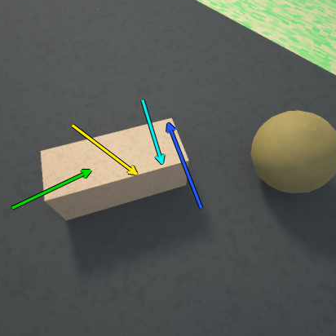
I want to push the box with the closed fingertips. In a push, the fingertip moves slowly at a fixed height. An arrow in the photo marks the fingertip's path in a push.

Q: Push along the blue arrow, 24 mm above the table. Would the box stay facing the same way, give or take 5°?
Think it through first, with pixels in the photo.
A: The push goes from (200, 207) to (168, 124).
In the photo, it goes mostly up.
The center of mass is at (118, 169).
The push's line passes right of the center of mass.
Pushing up, right of the center of mass, turns it counterclockwise.
Answer: No
